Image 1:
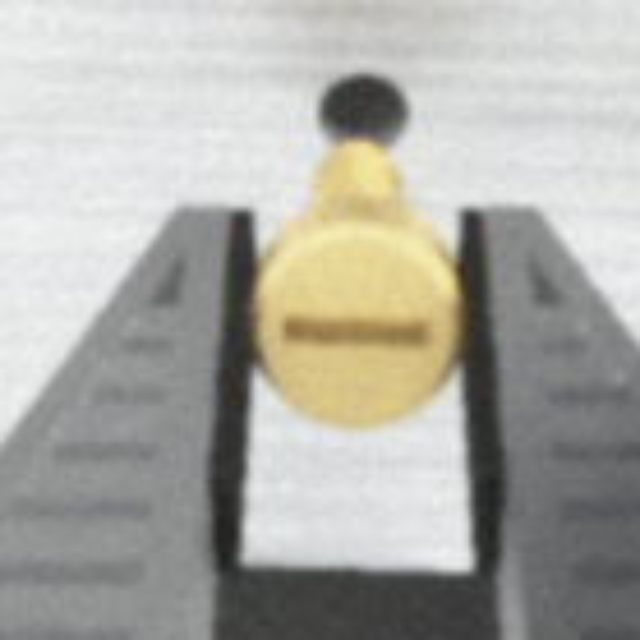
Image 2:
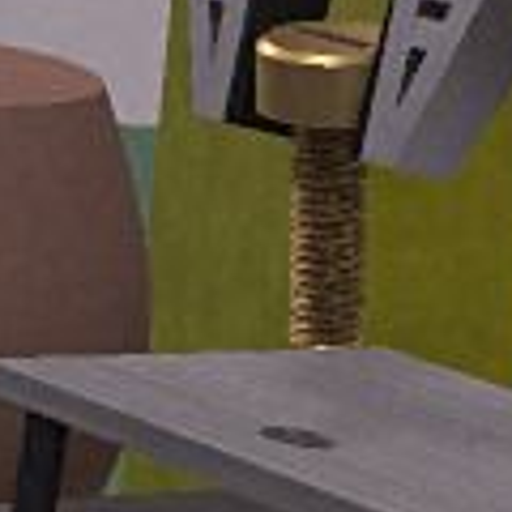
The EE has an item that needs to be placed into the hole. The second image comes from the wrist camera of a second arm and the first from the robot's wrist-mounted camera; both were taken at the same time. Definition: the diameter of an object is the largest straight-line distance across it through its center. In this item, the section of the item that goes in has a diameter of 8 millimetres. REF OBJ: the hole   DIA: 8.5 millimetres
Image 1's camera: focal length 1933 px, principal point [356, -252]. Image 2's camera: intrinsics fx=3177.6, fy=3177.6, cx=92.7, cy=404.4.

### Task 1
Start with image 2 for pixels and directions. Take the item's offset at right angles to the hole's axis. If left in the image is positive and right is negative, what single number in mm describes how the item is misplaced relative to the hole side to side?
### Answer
-1.0 mm
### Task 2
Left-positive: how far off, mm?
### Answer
-1.0 mm
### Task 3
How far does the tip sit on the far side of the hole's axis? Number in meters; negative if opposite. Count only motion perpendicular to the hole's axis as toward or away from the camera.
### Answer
0.0002
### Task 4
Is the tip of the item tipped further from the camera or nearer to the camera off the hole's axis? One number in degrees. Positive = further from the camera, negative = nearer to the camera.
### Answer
10
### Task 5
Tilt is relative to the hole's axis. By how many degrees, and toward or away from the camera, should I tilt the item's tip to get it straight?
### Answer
10 degrees, toward the camera.
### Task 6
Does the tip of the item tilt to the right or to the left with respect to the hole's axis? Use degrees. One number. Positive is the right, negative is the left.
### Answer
8
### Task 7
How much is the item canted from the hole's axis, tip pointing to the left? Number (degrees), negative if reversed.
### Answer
-8
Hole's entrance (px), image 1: [363, 115]
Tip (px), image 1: [356, 184]
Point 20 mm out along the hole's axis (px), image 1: [363, 237]
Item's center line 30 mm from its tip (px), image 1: [356, 319]
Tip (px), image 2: [326, 339]
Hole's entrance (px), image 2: [299, 438]
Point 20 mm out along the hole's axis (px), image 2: [332, 251]
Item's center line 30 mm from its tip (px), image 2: [331, 59]
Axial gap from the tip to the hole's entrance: 0.0108 m
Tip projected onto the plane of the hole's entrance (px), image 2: [308, 439]
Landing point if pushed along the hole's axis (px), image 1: [356, 122]
